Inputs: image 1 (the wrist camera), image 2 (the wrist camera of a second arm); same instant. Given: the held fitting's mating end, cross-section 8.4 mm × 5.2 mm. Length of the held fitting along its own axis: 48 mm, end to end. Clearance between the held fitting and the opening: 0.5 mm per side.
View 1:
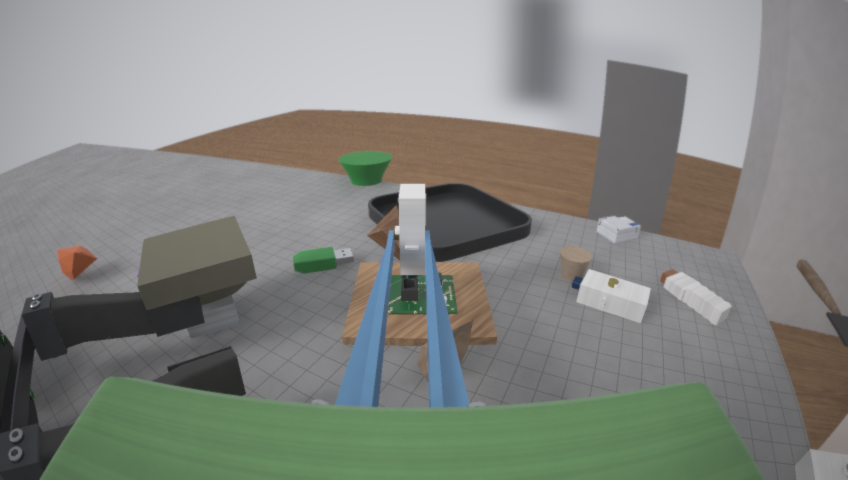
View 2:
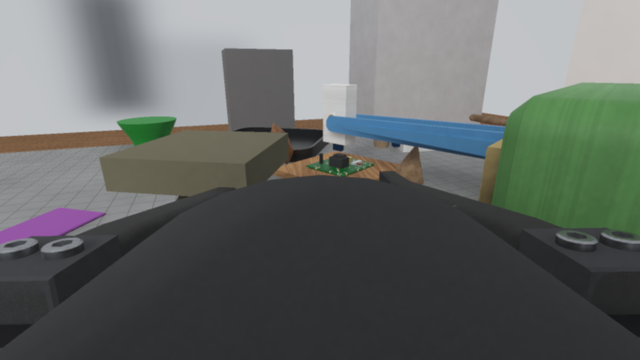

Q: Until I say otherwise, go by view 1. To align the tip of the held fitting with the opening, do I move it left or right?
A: left
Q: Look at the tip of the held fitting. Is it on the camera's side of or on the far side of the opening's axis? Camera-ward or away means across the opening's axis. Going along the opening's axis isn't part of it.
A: far side
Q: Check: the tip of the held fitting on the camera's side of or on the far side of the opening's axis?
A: far side
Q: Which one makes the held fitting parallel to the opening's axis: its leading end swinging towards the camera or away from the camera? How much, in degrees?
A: 0°
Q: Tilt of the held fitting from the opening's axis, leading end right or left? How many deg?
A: 0°
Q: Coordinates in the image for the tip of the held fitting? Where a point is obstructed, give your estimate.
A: (412, 274)
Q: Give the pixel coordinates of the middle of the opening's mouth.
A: (409, 283)
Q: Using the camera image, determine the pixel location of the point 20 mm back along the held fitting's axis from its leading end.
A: (412, 241)
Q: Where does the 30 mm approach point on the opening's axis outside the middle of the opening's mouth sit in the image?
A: (408, 233)
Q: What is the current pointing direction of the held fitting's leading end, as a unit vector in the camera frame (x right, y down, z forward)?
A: [0.00, 0.89, 0.45]
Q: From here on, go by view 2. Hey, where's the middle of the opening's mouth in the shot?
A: (339, 156)
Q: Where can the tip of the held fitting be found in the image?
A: (338, 150)
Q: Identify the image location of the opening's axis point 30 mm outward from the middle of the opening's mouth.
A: (339, 116)
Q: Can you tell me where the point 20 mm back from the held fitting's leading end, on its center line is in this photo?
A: (339, 123)
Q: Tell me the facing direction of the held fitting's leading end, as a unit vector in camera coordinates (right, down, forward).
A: [0.00, 0.95, 0.32]
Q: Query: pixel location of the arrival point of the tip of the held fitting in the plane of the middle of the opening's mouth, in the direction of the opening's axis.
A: (338, 156)
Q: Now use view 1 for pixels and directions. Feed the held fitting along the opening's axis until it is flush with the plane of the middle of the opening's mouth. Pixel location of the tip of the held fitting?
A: (412, 281)
